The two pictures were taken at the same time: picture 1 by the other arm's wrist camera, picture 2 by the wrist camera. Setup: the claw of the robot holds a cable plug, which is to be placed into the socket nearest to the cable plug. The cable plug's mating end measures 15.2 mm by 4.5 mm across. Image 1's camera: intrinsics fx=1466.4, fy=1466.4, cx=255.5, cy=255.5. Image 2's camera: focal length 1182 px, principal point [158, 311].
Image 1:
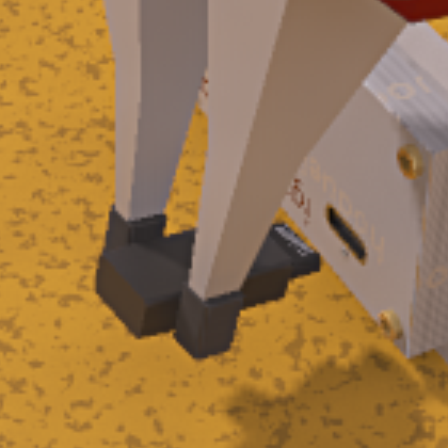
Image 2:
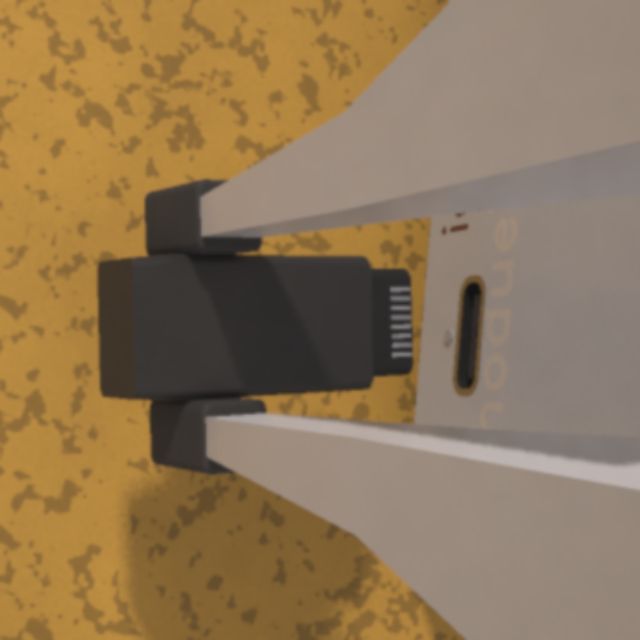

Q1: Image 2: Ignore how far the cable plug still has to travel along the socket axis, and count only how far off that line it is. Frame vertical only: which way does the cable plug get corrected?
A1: Toward the bottom

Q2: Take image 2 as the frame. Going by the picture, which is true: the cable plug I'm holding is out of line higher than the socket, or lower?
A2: higher

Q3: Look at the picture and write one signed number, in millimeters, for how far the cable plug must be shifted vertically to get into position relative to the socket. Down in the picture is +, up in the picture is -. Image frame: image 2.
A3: +0.8 mm

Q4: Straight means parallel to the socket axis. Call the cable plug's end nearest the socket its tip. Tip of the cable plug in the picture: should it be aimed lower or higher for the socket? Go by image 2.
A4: lower

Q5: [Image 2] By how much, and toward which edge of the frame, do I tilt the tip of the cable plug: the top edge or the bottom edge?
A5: 6° toward the bottom edge

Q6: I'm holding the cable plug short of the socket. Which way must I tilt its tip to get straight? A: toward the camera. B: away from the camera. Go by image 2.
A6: A

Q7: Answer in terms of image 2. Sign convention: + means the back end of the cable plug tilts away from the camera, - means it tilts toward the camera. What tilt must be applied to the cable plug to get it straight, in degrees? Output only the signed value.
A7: +13
